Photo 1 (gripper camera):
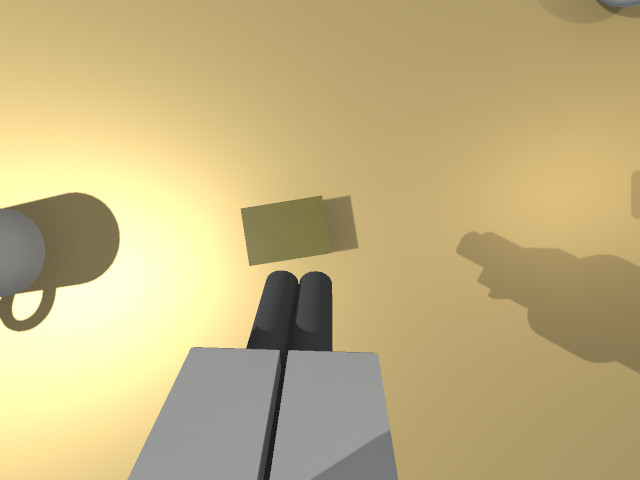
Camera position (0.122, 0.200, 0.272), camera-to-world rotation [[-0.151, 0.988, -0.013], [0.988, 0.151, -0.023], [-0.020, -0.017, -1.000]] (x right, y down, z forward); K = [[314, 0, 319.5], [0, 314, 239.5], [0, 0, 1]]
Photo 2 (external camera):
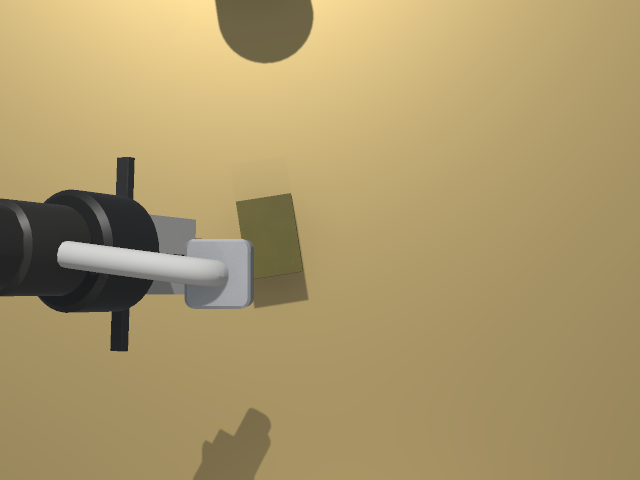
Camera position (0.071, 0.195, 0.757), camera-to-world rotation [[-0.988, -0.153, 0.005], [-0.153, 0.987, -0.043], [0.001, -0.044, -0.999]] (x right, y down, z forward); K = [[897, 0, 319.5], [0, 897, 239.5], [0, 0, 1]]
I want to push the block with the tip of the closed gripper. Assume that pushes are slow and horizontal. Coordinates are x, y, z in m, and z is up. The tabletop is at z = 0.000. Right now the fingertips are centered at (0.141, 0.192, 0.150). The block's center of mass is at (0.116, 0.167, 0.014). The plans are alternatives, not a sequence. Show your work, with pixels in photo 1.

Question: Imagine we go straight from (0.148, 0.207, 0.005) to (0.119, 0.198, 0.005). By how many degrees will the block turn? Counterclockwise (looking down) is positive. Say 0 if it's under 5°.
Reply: Center of mass: (287, 231)
Path: (330, 277) to (324, 241)
Looking along the push, its line passes 0.029 m right of the center of mass.
Pushing on the right turns it counterclockwise.
Answer: 21

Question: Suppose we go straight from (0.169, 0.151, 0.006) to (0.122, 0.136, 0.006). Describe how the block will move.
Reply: Center of mass: (287, 231)
Path: (260, 290) to (252, 233)
Looking along the push, its line passes 0.031 m left of the center of mass.
Pushing on the left turns it clockwise.
Answer: It slides, and turns clockwise by about 40° (seen from above).

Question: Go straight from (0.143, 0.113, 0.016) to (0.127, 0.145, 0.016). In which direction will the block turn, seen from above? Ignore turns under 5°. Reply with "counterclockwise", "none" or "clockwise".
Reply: Center of mass: (287, 231)
Path: (217, 254) to (259, 240)
The line of the push goes through the center of mass.
That leaves almost no lever to turn it.
Answer: none

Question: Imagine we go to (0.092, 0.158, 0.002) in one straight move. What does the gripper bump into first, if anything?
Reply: Path of the gripper's tip: (299, 290) to (283, 203)
Height above the table: 0.150 m to 0.002 m
After 0.127 m, a finger hits the block at (293, 223).
Answer: The block

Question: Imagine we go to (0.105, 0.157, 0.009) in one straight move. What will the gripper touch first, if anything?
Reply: Path of the gripper's tip: (299, 290) to (279, 217)
Height above the table: 0.150 m to 0.009 m
After 0.125 m, a finger hits the block at (289, 233).
Answer: The block
